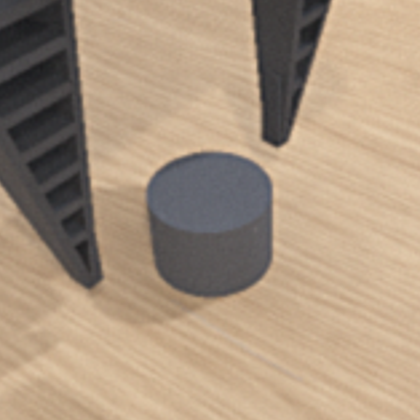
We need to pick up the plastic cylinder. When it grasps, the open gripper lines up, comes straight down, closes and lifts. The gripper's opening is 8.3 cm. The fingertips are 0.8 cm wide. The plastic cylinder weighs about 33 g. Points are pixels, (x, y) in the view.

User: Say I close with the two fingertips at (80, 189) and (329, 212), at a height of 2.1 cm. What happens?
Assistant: It's held firmly, and lifts cleanly.
